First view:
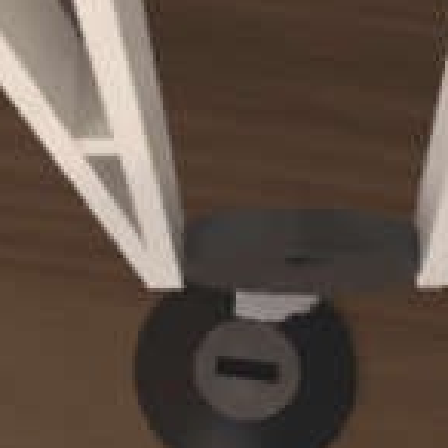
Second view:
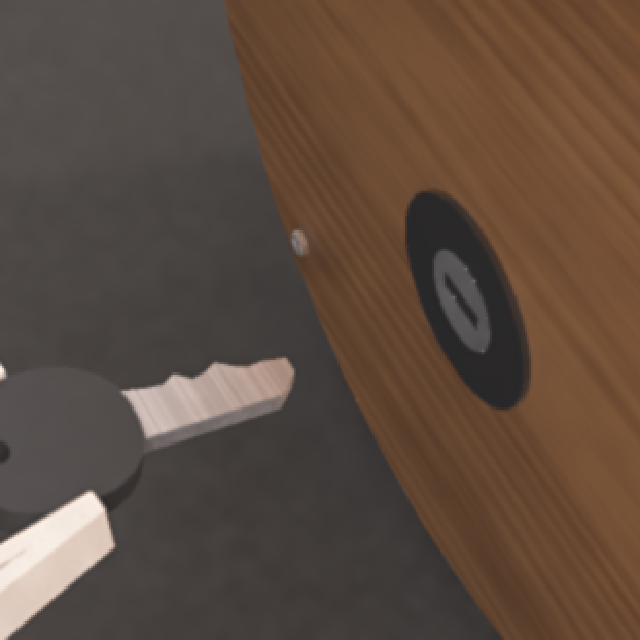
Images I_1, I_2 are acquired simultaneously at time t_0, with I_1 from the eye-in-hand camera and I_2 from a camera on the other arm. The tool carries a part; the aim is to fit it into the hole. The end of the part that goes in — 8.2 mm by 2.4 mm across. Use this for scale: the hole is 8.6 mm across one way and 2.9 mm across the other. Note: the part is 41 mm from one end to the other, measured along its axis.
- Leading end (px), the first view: (269,309)
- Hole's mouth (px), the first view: (247,369)
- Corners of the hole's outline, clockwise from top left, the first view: (216,355), (279,363), (277,383), (214,375)
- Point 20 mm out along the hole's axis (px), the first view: (264,318)
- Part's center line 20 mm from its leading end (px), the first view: (287,277)
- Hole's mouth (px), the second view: (461,300)
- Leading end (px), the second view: (288,371)
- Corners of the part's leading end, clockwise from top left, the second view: (285,358), (294,371), (292,385), (283,372)
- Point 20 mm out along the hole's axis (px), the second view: (323,360)
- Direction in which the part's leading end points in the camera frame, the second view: [0.81, -0.15, 0.56]
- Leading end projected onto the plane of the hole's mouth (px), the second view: (461,297)
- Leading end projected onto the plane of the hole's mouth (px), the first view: (247,374)

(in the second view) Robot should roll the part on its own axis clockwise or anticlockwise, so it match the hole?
clockwise

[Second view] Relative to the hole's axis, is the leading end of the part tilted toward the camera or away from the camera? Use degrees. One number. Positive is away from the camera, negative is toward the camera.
10

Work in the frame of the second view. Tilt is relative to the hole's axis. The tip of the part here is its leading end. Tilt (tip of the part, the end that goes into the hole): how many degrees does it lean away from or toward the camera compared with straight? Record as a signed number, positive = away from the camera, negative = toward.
10°

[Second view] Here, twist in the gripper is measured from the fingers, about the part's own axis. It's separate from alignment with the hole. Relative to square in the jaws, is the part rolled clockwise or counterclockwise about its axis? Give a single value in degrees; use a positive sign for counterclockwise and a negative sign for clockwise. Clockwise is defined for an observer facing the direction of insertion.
-2

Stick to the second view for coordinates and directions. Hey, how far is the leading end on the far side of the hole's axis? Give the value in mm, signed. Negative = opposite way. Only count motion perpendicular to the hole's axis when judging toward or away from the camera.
-0.6

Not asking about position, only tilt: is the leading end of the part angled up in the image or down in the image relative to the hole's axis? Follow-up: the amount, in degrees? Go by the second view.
6° down

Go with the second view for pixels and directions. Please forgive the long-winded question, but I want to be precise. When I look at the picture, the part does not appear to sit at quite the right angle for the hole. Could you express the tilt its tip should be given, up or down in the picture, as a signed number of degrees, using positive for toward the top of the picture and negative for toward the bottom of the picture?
+6°

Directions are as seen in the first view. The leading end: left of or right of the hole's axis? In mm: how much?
0.2 mm right

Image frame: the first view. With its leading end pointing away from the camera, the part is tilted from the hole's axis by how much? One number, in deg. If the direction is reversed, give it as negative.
12

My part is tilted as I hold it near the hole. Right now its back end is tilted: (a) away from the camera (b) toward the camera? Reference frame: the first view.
b
